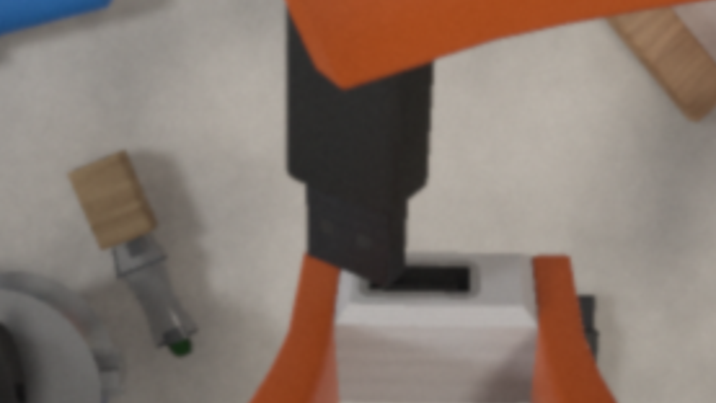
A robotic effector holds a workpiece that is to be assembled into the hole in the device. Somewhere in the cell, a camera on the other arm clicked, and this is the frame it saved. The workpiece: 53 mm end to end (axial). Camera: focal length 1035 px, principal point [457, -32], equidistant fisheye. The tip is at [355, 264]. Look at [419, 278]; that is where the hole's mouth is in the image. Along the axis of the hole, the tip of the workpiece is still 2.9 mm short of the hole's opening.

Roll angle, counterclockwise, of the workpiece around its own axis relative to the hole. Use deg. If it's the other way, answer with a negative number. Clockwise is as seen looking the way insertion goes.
-30
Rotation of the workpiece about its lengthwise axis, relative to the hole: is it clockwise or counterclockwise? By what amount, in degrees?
30 degrees clockwise
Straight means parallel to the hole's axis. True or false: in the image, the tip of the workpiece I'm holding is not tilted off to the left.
False
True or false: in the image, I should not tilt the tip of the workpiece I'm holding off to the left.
True
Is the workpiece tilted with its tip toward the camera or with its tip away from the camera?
It's tilted 5° with its tip toward the camera.
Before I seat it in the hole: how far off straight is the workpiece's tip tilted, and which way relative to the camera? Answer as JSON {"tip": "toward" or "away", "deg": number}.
{"tip": "toward", "deg": 5}
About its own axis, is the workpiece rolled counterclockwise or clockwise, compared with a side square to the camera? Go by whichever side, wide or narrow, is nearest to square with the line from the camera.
Clockwise
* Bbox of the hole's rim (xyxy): [367, 264, 471, 293]
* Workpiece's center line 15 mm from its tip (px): [357, 158]
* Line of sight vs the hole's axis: 49 degrees
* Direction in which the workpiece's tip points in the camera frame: [-0.06, 0.95, 0.32]
